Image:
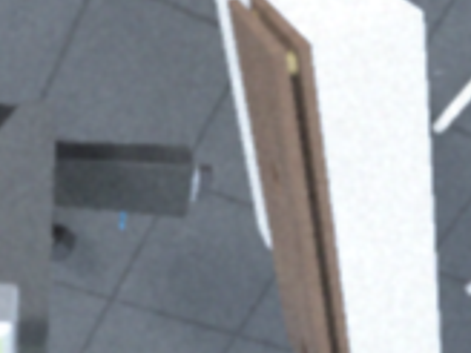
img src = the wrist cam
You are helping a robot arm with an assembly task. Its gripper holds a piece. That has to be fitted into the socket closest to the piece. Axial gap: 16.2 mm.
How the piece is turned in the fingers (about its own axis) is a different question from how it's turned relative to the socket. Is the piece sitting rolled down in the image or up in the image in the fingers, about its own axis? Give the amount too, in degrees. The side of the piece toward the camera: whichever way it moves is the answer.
Can't tell exactly from this view: somewhere between 19 degrees up and 16 degrees down. A closer look or another angle would help.
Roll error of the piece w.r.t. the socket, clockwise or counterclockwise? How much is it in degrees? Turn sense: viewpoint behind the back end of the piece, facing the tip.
Can't tell exactly from this view: probably between 27 degrees clockwise and 8 degrees counterclockwise. I'd look again from closer, or from another side.
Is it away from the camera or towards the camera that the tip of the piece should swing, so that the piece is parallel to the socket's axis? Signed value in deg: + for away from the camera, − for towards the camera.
-4
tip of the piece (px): [209, 182]
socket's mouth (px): [275, 178]
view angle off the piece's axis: 81 degrees
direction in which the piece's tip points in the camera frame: [1.00, 0.06, 0.07]
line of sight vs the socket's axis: 80 degrees
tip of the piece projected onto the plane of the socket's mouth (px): [272, 165]
